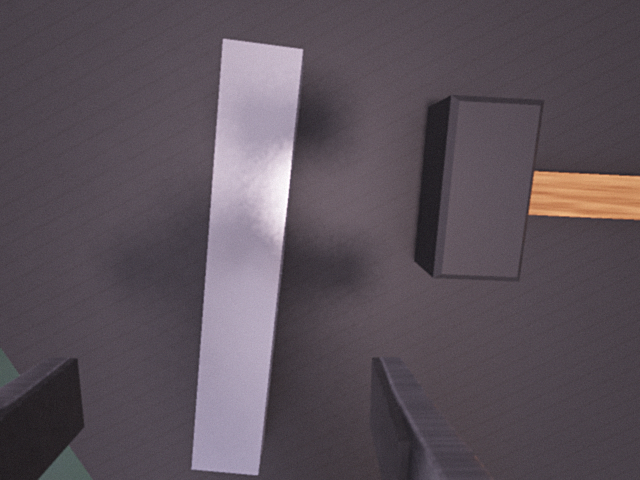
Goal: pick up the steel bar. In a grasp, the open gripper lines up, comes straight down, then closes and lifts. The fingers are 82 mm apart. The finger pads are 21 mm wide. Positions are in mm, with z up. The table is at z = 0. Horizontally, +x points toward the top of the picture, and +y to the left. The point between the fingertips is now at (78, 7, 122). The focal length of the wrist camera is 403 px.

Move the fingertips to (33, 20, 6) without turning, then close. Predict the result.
It swings in the fingers, since they grip too far from its center of mass.

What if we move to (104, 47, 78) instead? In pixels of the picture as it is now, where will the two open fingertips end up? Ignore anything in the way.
(31, 267) and (249, 268)

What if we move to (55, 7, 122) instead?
(90, 464) and (368, 462)

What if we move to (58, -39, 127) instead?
(243, 465) and (530, 463)
